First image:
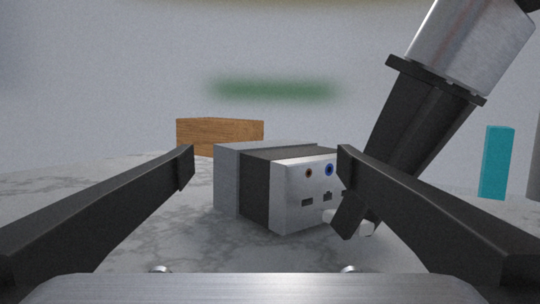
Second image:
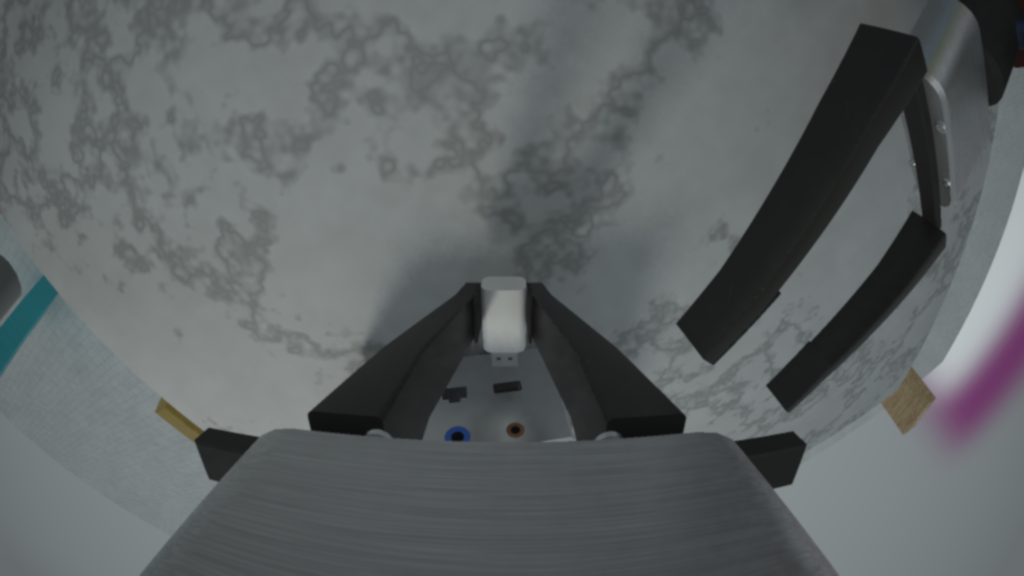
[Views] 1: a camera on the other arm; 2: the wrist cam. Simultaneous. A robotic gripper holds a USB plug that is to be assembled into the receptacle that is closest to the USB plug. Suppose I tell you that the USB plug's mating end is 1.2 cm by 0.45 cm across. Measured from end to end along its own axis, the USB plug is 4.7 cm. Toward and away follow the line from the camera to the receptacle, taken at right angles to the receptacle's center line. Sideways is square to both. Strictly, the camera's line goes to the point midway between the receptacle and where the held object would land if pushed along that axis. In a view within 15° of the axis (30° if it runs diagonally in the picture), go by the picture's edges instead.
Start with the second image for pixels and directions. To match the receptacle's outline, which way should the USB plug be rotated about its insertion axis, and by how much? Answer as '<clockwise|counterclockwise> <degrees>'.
counterclockwise 8

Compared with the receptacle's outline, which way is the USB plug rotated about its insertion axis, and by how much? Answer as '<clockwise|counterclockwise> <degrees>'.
clockwise 8

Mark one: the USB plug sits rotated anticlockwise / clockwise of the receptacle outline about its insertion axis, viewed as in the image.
clockwise

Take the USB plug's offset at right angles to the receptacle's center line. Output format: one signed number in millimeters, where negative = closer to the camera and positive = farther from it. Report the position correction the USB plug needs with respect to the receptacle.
-3.8

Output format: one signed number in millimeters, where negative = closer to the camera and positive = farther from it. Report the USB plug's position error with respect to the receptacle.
3.8

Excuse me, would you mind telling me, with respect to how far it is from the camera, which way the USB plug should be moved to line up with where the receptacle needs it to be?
Nearer the camera

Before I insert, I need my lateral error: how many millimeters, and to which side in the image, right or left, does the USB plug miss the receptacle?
0.8 mm, left

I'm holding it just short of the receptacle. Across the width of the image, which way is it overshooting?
To the left.

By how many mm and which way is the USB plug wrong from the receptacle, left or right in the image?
0.8 mm left
